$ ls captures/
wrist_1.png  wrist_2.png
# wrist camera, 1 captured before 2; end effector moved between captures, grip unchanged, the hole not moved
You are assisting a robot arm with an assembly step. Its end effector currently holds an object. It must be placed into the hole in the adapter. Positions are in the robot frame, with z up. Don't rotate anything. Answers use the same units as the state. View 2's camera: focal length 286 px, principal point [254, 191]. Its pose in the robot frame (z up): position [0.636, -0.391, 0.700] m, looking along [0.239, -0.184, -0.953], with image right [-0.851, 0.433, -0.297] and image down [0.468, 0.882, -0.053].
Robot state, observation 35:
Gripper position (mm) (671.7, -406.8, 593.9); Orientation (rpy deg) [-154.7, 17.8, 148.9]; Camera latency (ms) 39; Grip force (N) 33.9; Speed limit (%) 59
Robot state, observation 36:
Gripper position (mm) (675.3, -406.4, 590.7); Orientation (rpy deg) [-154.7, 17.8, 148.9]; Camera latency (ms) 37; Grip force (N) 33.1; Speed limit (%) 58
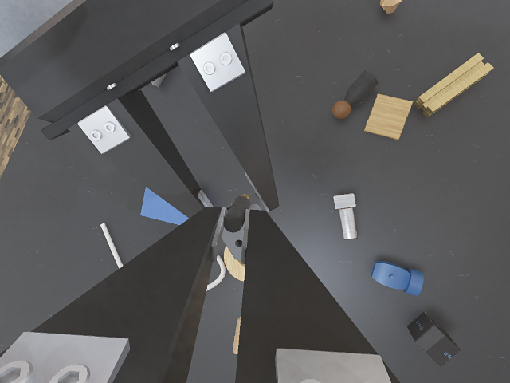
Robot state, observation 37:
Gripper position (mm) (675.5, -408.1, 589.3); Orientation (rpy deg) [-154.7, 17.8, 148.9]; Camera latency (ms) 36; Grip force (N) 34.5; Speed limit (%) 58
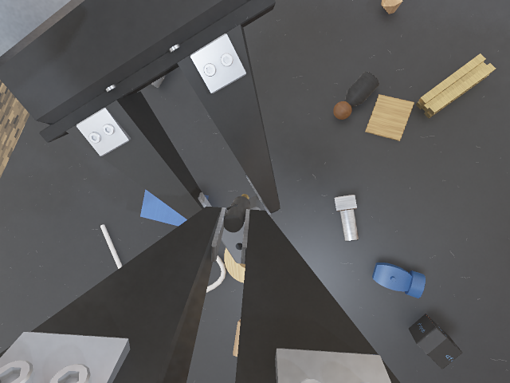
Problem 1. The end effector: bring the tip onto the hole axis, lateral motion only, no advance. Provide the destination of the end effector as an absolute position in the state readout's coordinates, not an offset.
(696.2, -385.3, 576.1)
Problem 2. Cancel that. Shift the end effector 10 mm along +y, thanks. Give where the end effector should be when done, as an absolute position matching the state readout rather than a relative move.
(675.5, -398.1, 589.3)
